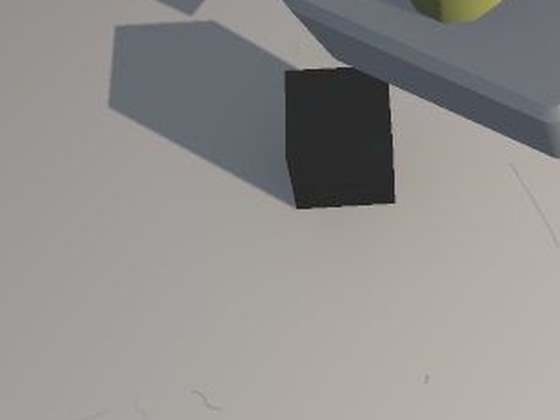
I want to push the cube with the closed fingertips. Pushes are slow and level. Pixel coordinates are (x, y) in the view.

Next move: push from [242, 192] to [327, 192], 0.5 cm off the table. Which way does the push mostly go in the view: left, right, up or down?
right

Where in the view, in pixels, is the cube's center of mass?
[341, 138]

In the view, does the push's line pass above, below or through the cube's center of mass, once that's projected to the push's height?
Below it

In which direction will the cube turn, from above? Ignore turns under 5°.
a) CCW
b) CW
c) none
a
